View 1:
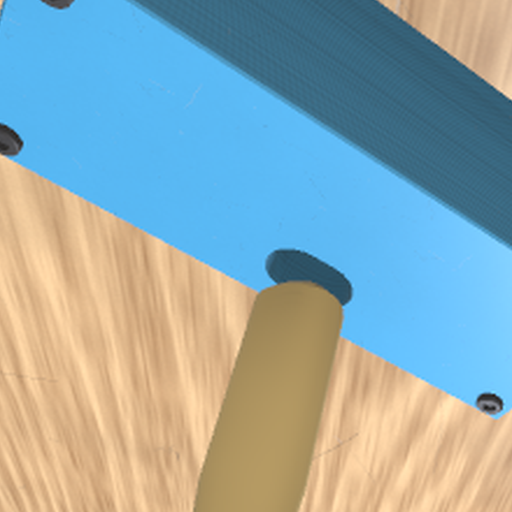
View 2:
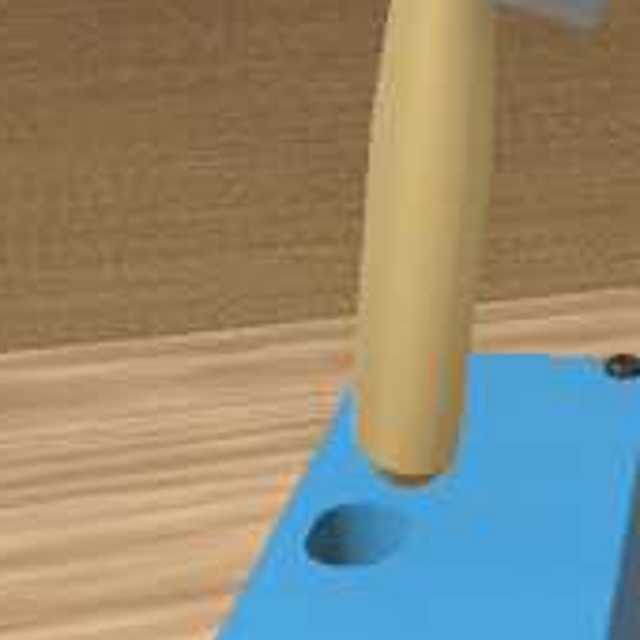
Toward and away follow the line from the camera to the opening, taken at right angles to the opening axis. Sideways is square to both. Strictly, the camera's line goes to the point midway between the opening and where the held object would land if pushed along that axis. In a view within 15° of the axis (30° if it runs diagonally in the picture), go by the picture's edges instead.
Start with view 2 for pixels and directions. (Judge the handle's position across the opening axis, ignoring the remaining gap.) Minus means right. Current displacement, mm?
-6.6 mm
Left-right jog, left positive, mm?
6.6 mm
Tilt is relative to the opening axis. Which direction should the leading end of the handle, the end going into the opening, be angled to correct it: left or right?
right
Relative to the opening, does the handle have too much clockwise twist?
No.
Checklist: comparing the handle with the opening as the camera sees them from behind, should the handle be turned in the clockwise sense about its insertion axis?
Yes
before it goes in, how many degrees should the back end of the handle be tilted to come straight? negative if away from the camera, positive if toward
-4°
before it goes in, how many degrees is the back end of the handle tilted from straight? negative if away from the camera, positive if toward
+4°
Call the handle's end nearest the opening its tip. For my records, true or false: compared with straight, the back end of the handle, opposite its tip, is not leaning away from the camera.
True
